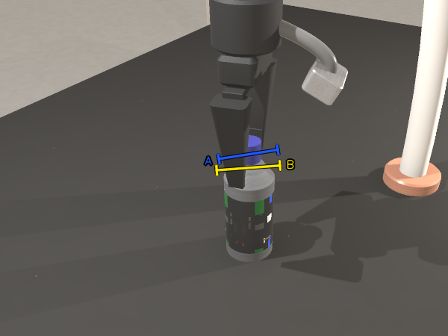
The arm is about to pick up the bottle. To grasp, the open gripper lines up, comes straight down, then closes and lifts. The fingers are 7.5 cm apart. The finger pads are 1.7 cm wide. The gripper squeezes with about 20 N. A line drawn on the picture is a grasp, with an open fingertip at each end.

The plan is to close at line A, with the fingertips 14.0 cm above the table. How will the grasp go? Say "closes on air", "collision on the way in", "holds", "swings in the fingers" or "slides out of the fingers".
holds
